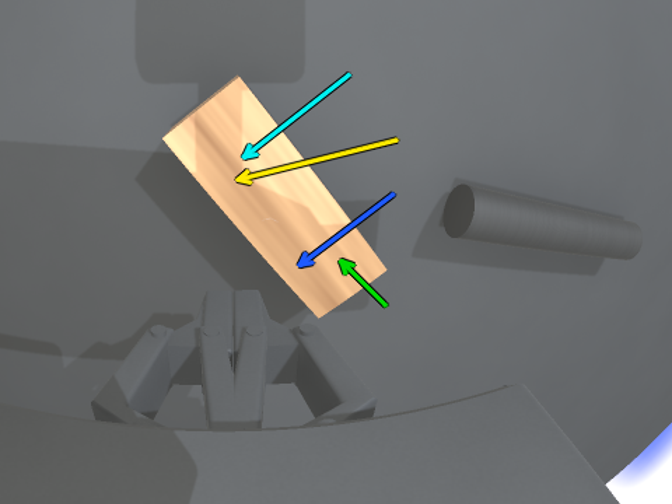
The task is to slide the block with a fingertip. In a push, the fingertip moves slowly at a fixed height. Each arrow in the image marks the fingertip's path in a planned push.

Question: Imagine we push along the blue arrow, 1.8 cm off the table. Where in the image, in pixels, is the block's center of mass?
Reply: (280, 200)

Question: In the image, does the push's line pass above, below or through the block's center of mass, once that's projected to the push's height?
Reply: Below it

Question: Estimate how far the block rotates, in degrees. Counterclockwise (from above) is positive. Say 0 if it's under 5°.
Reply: -42
